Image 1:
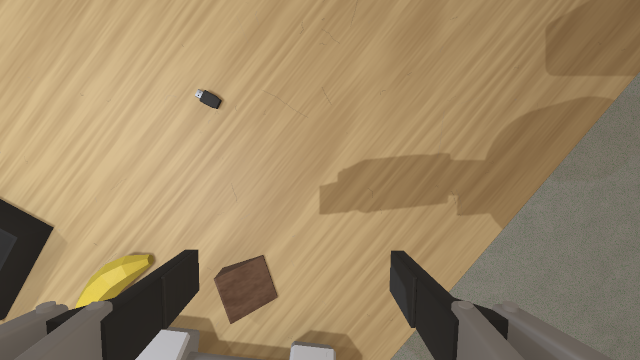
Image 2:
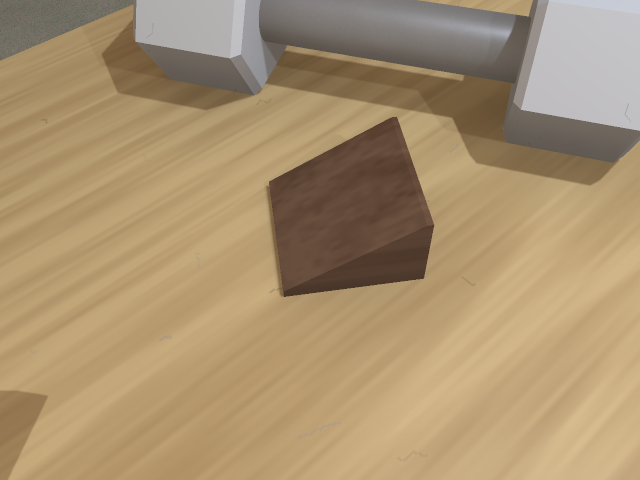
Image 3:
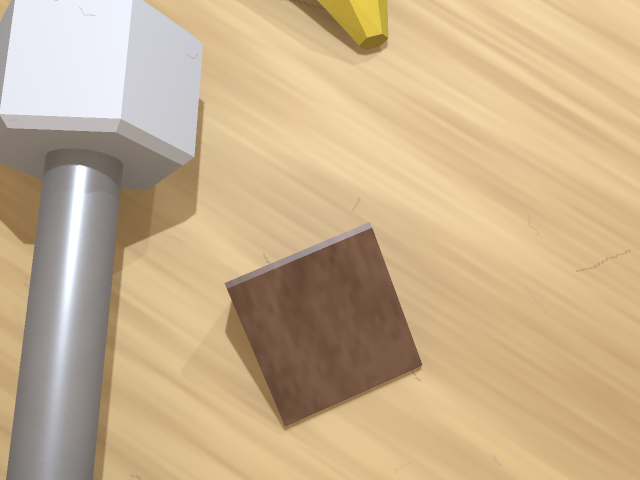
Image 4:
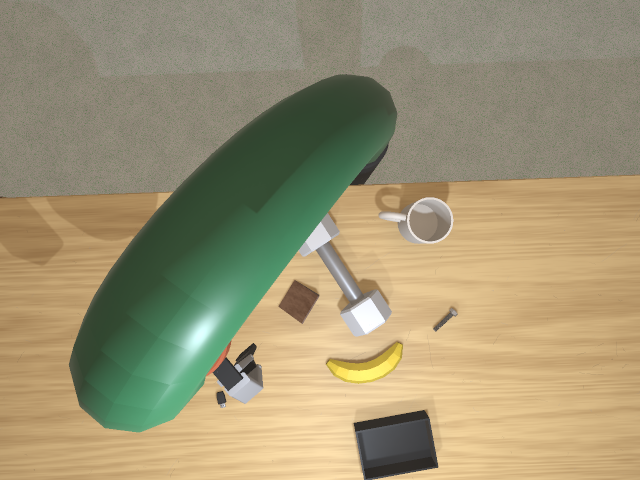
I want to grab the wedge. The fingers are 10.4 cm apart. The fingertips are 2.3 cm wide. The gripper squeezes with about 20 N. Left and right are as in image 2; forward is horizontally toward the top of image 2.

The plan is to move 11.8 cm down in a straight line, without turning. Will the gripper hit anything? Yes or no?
No
